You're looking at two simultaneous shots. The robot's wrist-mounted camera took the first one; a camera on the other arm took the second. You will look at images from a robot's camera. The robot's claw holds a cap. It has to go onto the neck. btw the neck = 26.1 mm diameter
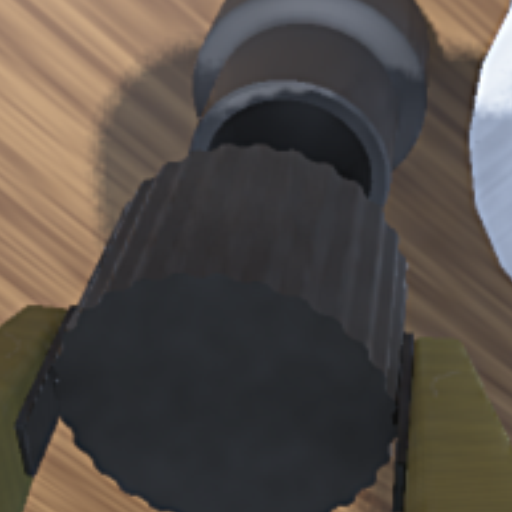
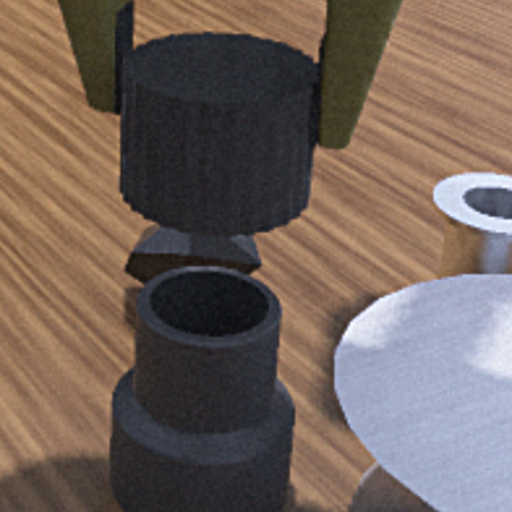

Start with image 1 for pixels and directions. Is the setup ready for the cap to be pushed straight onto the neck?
Yes. It's lined up and straight, so push it straight on.
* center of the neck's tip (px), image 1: [287, 175]
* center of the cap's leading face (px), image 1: [258, 274]
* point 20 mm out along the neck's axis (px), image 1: [264, 264]
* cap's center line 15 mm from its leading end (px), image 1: [235, 360]
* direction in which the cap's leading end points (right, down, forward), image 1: [0.06, -0.40, 0.92]
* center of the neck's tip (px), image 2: [208, 302]
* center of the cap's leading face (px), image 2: [214, 189]
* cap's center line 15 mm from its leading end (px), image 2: [218, 110]
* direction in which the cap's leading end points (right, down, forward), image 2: [-0.02, 0.92, 0.39]
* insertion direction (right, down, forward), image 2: [-0.02, 0.92, 0.39]
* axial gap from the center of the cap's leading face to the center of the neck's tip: 0.0224 m
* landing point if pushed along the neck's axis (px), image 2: [207, 300]
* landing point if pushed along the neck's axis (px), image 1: [285, 172]
